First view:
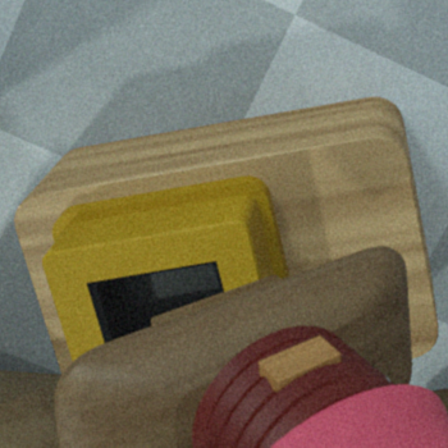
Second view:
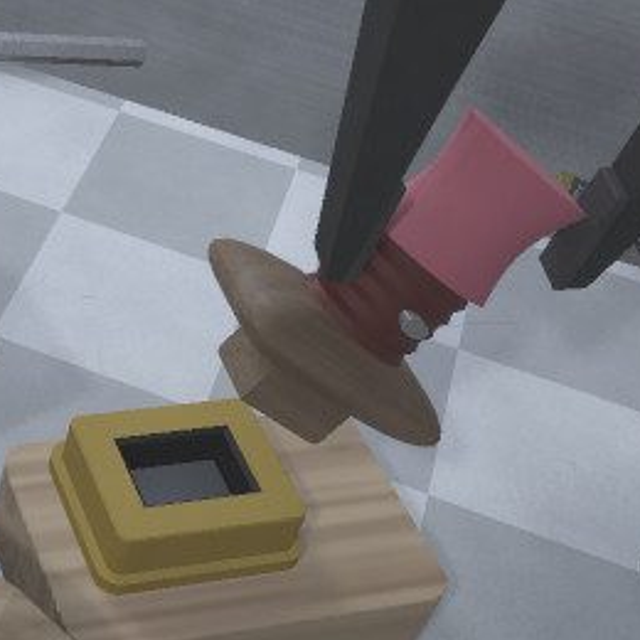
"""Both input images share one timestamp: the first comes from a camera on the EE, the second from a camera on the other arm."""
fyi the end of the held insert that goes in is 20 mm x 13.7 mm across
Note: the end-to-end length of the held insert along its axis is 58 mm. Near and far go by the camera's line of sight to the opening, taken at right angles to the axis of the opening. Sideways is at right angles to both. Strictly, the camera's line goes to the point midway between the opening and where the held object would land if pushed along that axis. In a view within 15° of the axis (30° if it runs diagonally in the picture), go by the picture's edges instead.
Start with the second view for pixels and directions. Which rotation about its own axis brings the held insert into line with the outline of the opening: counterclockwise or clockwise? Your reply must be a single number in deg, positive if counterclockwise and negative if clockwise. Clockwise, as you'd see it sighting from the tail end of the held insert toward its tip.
9
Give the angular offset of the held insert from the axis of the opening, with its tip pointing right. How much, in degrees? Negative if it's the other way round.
-26
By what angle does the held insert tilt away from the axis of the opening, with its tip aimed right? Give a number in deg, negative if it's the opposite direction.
-26
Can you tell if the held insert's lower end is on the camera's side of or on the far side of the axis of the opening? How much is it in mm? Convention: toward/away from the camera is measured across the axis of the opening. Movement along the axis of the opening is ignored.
9.9 mm to the far side
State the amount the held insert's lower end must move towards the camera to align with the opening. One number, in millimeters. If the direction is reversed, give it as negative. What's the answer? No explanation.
9.9
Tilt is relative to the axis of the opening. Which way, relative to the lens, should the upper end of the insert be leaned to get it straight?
Toward the lens
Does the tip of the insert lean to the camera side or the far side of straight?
It leans to the camera side, by 24°.
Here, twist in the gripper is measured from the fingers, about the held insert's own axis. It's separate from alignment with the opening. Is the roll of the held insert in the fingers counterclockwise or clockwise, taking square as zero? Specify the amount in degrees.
2° counterclockwise
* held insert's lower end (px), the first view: (217, 335)
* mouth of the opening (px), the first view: (162, 313)
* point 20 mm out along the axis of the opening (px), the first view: (125, 401)
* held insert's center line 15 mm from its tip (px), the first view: (259, 382)
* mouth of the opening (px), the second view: (187, 464)
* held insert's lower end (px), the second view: (264, 398)
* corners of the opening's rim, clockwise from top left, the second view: (120, 441), (224, 429), (255, 488), (147, 502)
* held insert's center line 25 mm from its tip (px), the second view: (372, 302)
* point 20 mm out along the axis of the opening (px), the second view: (215, 387)
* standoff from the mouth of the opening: 12.4 mm
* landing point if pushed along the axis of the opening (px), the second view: (246, 445)
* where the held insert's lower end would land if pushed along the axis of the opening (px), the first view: (232, 286)
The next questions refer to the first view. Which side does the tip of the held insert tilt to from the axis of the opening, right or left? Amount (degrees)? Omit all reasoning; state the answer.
28° left
